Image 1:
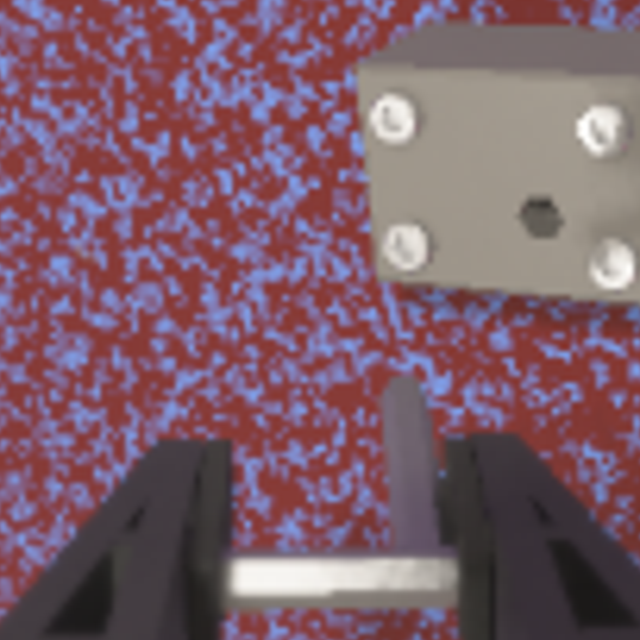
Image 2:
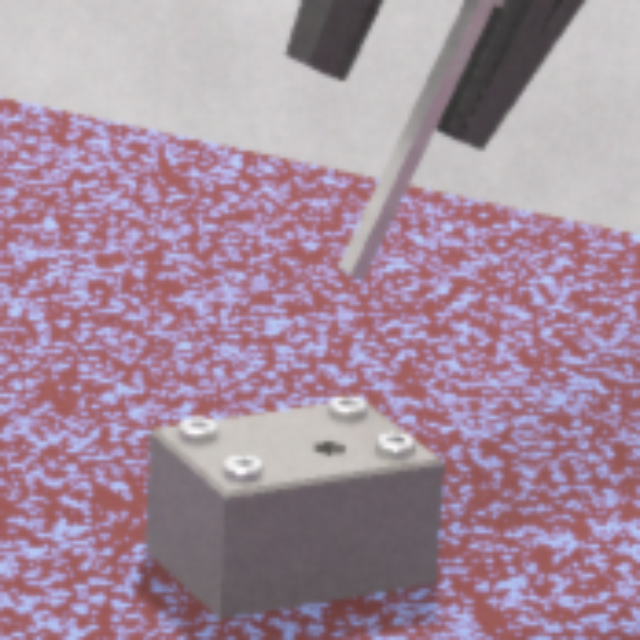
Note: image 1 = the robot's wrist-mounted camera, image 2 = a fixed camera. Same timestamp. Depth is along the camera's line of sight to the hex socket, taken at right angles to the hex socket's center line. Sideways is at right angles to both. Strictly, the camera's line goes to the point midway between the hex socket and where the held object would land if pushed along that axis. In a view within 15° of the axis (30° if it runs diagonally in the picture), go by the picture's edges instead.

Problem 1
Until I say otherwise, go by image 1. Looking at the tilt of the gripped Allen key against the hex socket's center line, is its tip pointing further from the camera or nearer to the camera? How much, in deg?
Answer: 26° further
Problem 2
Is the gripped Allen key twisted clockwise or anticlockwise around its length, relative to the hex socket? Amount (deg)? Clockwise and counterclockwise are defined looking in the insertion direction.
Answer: Unclear from this view: somewhere between 26° clockwise and 14° anticlockwise. I'd look again from closer, or from another side.
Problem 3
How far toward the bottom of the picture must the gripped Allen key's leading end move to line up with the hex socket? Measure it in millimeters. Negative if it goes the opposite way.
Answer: -4.3
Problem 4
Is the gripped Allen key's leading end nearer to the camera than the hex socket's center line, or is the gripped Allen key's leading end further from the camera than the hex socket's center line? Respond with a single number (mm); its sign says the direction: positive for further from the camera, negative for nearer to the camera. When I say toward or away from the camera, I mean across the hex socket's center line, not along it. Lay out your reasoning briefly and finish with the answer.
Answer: Image 1: tip at (403,396), hex socket at (541,218)
Image 2: tip at (350,275), hex socket at (329,448)
Let g be the gap along the axis, d the offset away from image 1's camera, and s the offset downward in image 1
s ≈ 4.3 mm
In image 1 it looks 21.9 mm out along the axis: 0.51 g + 0.86 d - 0.02 s = 21.9
In image 2 it looks 25.0 mm out along the axis: 0.92 g - 0.37 d - 0.13 s = 25.0
Solving: g = 30.7 mm, d = 7.3 mm
Final answer: 7.3
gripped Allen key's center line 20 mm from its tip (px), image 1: (412,466)
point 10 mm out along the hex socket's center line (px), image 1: (504,249)
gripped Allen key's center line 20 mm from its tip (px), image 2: (409,149)
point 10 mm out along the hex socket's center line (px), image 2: (333,386)
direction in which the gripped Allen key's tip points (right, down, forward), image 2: [-0.43, 0.90, 0.04]
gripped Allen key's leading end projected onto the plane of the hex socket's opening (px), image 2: (339,471)
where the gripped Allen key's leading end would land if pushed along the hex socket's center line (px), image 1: (524,284)
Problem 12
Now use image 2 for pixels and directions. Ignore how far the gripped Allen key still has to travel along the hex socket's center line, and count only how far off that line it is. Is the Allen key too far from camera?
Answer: No
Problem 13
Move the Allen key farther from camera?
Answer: Yes
